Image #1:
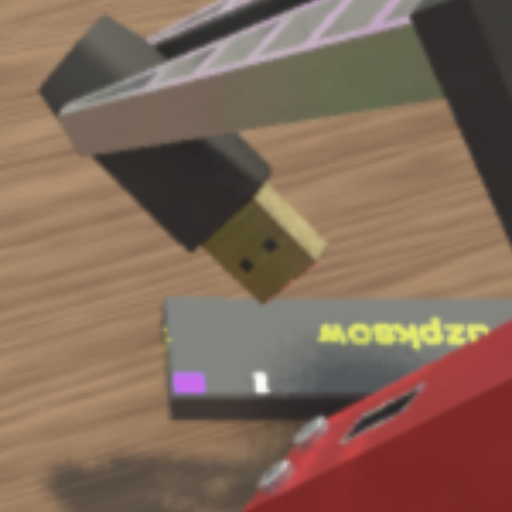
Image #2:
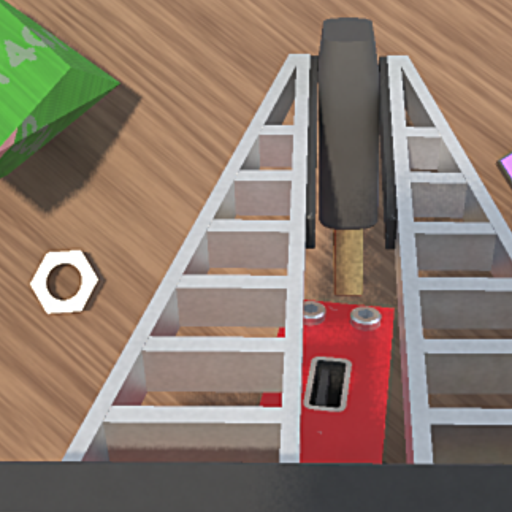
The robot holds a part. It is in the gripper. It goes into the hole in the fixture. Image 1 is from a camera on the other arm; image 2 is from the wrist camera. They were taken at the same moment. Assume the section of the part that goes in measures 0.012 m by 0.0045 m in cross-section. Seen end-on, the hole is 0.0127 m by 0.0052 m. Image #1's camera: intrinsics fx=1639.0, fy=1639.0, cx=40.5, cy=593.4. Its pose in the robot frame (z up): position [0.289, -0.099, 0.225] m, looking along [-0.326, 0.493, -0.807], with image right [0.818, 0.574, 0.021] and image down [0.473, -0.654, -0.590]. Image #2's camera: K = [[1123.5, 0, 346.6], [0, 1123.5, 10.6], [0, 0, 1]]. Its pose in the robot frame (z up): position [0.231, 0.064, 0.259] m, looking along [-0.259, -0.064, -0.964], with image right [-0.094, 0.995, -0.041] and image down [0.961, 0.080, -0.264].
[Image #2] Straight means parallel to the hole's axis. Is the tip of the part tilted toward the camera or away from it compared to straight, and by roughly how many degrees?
Toward the camera, 2°

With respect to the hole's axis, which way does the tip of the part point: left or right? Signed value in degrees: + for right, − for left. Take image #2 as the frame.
3

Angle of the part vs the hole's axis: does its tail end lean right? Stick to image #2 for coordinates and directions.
no

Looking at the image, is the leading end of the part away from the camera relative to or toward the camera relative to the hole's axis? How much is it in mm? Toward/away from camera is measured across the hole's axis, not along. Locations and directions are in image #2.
2.7 mm toward

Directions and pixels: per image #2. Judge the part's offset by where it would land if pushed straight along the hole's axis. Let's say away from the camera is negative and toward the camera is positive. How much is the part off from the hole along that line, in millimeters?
+2.7 mm

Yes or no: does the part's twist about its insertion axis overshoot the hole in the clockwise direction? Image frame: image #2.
No
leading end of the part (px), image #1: (295, 276)
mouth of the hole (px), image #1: (381, 414)
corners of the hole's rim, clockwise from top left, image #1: (361, 418), (420, 387), (402, 410), (343, 441)
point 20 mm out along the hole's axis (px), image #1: (286, 305)
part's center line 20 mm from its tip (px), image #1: (188, 170)
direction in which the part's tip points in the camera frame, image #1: [0.73, 0.67, 0.16]
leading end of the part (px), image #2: (347, 277)
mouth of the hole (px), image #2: (328, 383)
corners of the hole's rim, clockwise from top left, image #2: (317, 359), (346, 362), (339, 408), (308, 405)
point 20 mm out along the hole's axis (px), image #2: (334, 279)
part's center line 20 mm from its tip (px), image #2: (347, 161)
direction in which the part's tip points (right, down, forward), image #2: [0.00, 0.96, 0.26]
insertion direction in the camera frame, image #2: [-0.06, 0.95, 0.30]
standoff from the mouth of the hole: 22.2 mm
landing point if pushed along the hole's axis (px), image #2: (339, 394)
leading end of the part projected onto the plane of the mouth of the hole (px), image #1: (401, 398)
